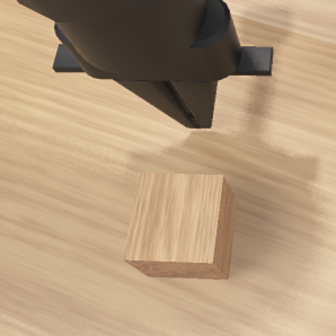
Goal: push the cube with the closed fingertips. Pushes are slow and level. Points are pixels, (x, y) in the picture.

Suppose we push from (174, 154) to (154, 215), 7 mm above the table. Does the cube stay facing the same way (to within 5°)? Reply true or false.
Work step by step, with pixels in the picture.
In the picture, it goes mostly down.
The center of mass is at (184, 227). Projected to the push's height, it's at (191, 234).
The push's line passes left of the center of mass.
Pushing down, left of the center of mass, turns it counterclockwise.
Answer: false
